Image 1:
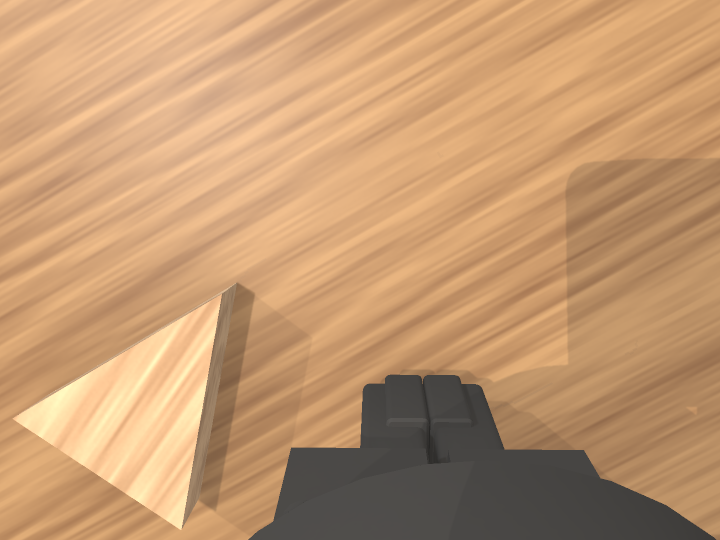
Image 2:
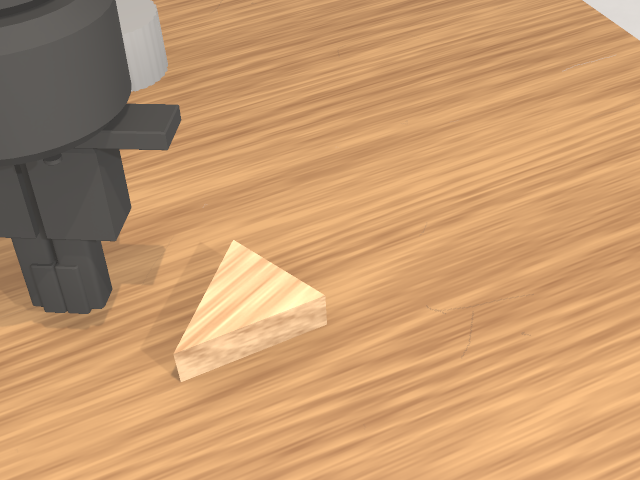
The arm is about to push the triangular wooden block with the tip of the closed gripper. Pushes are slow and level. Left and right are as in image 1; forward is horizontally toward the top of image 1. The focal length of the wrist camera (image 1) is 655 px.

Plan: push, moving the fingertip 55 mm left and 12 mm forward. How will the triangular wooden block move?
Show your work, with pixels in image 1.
The push goes from (421, 405) to (165, 350).
In image 1, it goes mostly left.
The center of mass is at (149, 404). Projected to the push's height, it's at (146, 407).
The push's line passes above the center of mass.
Pushing left, above the center of mass, turns it counterclockwise.
Answer: It slides, and turns counterclockwise by about 45° (seen from above).

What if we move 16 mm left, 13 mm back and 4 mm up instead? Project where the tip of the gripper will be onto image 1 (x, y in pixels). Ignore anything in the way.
(344, 470)
